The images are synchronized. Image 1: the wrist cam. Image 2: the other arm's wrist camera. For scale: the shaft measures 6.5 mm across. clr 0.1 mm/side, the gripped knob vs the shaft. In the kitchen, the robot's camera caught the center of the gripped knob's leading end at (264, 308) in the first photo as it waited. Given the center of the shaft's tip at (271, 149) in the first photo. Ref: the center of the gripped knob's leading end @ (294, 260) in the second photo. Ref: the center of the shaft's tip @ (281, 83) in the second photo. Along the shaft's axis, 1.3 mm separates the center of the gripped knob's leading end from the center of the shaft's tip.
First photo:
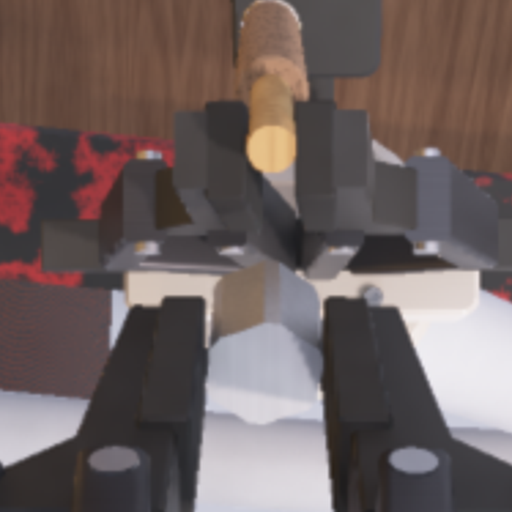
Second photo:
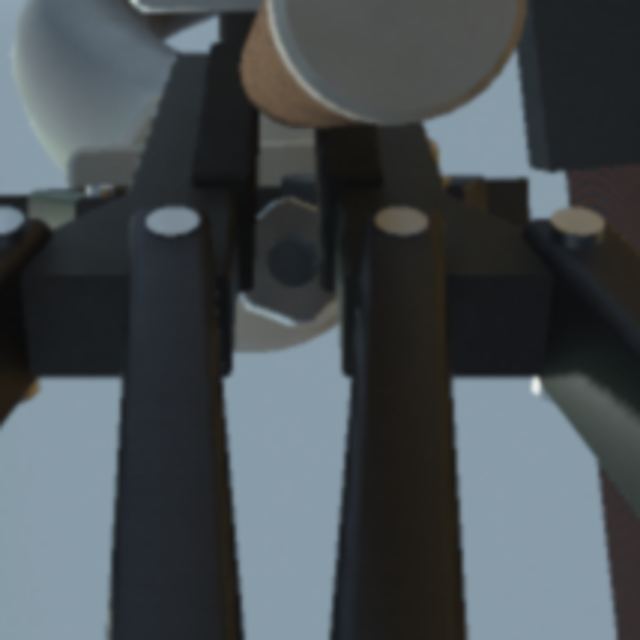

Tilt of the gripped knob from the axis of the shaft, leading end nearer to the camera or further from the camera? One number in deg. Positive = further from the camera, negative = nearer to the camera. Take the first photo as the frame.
-9
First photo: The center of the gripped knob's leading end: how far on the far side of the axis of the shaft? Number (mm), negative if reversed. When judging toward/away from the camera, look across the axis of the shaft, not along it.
22.5
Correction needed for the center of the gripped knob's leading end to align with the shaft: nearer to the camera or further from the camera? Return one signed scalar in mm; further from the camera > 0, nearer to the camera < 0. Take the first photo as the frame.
-22.5
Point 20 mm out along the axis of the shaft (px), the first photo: (272, 194)
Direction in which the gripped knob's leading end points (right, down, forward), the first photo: [-0.01, -0.56, 0.83]
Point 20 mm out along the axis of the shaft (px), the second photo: (273, 89)
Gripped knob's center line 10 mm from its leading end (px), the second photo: (289, 264)
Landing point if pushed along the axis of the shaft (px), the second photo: (294, 261)
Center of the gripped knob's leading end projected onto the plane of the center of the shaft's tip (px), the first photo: (264, 305)
